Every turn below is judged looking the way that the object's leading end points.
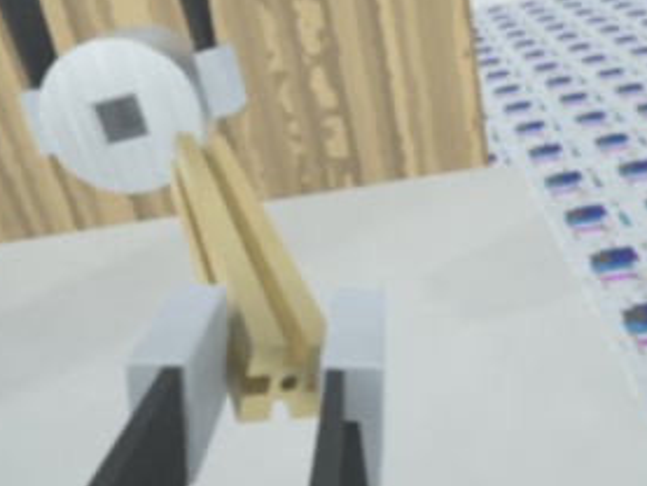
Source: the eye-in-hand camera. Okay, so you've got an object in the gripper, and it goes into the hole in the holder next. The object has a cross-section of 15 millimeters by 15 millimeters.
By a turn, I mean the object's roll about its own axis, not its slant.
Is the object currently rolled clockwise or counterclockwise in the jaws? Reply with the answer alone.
Clockwise
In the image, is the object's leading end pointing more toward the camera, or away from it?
Away
